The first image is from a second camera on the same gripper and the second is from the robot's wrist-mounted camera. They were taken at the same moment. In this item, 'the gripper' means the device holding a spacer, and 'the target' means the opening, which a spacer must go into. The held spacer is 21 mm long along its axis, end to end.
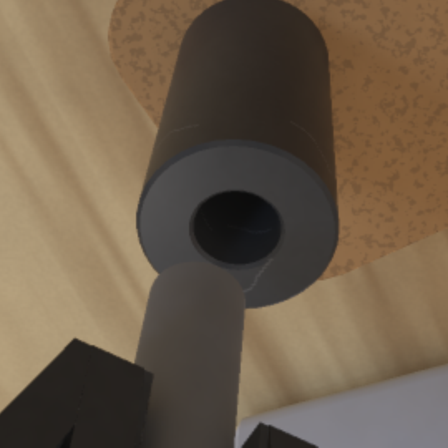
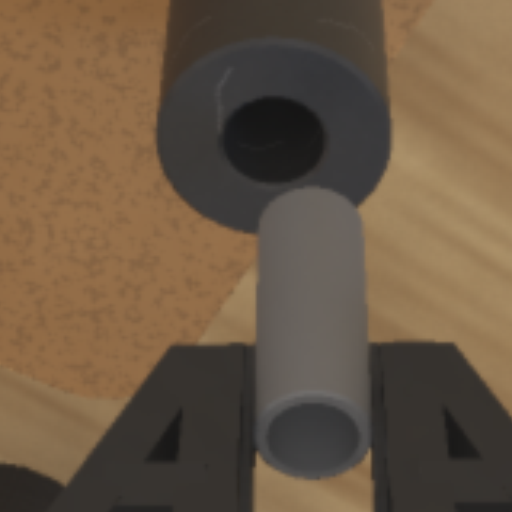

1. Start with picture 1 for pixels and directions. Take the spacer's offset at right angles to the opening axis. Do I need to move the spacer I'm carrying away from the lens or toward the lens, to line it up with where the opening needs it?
I need to move it away from the lens.

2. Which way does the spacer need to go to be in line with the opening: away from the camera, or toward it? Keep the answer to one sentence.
It needs to go away from the camera.

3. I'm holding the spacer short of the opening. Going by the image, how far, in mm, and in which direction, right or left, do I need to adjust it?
2.4 mm, right

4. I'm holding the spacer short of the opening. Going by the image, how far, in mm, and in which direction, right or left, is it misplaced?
2.4 mm, left

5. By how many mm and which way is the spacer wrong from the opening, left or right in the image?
2.4 mm left
